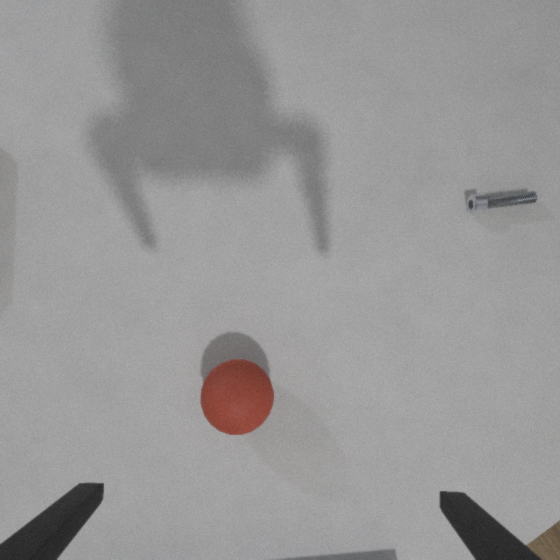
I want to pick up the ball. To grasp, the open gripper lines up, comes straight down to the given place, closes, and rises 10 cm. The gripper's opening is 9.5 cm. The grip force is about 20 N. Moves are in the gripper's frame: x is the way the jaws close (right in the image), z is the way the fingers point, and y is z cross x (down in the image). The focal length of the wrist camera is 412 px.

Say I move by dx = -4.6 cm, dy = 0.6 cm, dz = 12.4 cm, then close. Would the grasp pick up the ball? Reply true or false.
true
